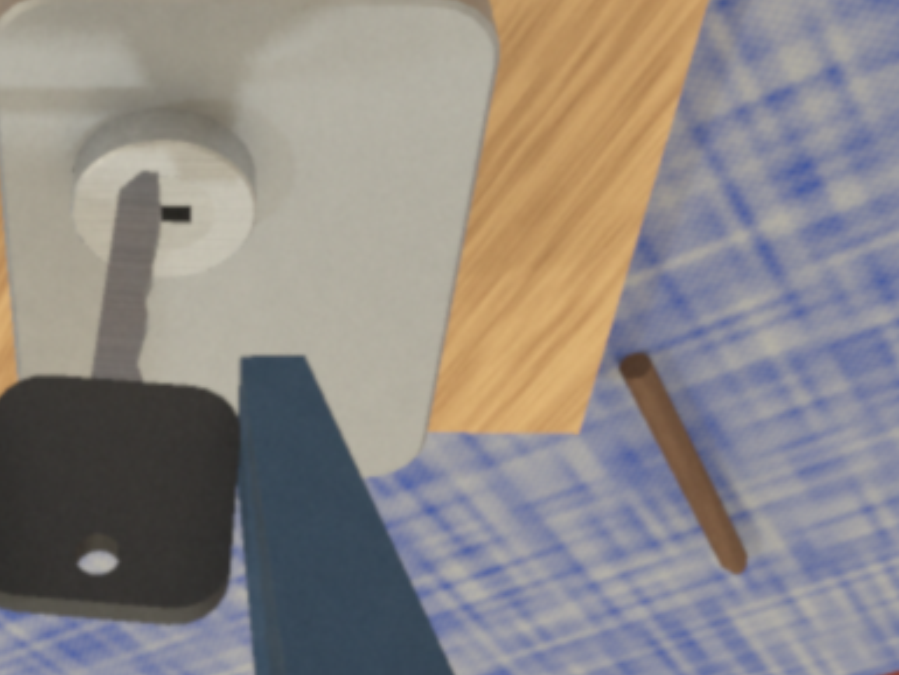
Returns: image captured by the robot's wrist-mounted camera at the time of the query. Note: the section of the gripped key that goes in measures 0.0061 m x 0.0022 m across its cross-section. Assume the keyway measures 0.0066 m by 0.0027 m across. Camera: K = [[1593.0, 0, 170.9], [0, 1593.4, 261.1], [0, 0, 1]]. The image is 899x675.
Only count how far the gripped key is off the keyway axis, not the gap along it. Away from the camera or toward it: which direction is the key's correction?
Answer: Away from the camera.
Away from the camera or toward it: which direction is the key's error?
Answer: Toward the camera.
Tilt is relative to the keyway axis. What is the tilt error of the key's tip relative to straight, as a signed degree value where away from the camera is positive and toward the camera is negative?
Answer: -5°
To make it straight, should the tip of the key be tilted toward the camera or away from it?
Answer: The tip should be tilted 5° away from the camera.
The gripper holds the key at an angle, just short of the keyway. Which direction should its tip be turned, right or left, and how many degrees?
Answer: Left, 5 degrees
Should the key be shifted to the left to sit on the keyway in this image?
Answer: No
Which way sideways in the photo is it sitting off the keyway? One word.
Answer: left
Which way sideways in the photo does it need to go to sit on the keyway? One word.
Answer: right
